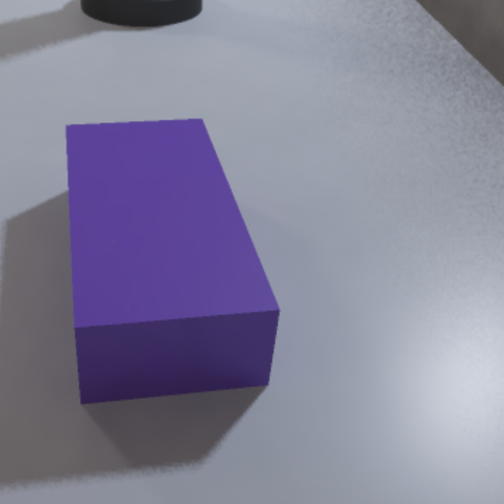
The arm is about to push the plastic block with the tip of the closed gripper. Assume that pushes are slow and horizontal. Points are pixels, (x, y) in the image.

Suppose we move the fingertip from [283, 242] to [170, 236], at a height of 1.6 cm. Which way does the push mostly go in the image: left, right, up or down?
left

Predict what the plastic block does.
It slides along with almost no turn.
